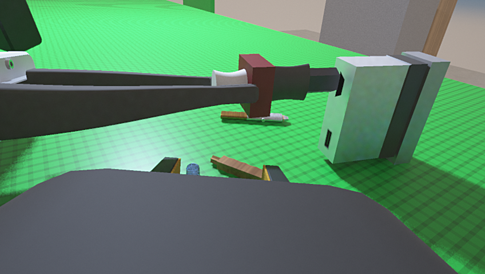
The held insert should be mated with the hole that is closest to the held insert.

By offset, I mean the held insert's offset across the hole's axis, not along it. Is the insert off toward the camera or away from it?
toward
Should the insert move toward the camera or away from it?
away
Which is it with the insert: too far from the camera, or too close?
Too close to the camera, 1.9 mm.
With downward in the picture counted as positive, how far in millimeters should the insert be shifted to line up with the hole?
+2.8 mm
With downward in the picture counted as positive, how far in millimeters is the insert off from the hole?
-2.8 mm
